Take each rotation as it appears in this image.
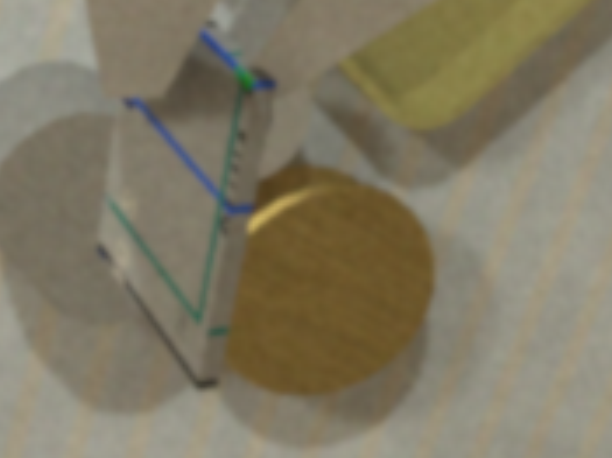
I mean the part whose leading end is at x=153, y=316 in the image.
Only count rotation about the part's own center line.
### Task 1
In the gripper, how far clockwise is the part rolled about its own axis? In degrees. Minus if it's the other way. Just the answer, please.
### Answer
-19
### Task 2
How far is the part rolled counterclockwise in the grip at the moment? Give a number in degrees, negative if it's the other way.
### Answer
19
